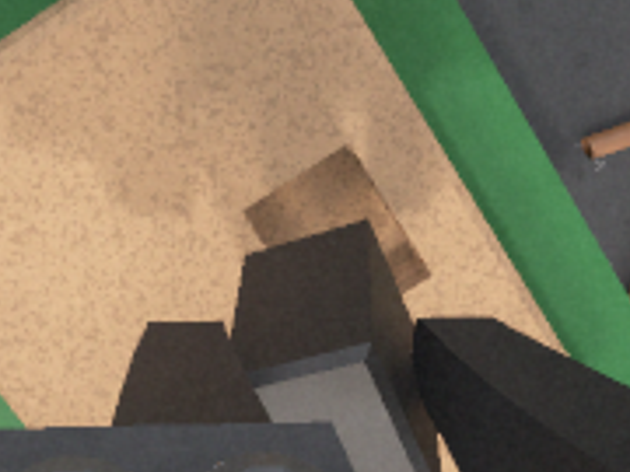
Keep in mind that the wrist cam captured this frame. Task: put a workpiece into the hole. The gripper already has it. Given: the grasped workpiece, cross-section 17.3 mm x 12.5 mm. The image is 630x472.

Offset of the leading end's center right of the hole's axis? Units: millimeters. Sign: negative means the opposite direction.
-2.2
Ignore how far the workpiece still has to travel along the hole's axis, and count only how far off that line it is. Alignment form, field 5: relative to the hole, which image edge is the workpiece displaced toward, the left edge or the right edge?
Left edge
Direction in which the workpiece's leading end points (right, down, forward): [0.20, -0.44, 0.88]
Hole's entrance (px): (338, 244)
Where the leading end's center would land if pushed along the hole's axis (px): (316, 267)
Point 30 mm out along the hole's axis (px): (432, 378)
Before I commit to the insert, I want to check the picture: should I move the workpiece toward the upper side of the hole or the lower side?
Move it toward the upper side in the picture.
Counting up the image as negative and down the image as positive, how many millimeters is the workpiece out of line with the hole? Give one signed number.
+2.7 mm
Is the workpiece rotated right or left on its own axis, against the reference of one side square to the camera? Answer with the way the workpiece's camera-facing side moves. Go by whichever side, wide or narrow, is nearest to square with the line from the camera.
Left
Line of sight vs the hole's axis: 25°
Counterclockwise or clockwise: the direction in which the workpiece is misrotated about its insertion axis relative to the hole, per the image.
clockwise
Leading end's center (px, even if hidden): (337, 303)
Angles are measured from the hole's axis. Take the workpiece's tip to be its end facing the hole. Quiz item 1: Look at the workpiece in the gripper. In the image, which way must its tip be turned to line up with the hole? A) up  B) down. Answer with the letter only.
B
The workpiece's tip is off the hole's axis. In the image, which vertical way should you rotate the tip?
Down
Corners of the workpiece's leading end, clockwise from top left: (257, 254), (362, 224), (417, 351), (315, 375)
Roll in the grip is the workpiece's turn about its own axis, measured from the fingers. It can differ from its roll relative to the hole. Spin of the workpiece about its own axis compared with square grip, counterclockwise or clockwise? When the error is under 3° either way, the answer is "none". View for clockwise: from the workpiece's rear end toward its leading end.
Counterclockwise
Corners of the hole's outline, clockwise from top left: (240, 211), (348, 142), (433, 275), (328, 340)
